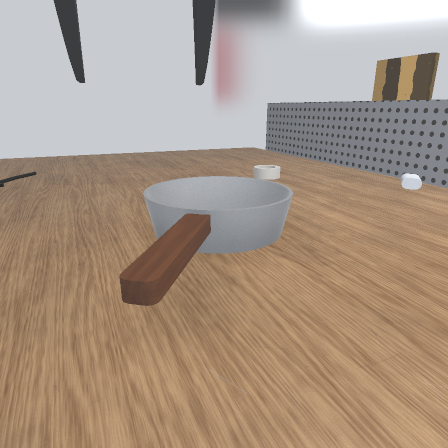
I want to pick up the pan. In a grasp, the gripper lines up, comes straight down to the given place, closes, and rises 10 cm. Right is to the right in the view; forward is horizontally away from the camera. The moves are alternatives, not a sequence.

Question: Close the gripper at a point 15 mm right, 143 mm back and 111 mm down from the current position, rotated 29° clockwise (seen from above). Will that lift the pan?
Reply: No

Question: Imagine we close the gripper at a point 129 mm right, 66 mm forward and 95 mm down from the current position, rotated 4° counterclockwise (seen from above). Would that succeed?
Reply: No.

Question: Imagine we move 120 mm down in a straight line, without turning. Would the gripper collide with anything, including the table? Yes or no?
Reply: No

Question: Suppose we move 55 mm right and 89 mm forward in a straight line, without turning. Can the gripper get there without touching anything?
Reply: Yes

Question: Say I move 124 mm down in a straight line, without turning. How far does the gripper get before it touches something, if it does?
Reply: All the way
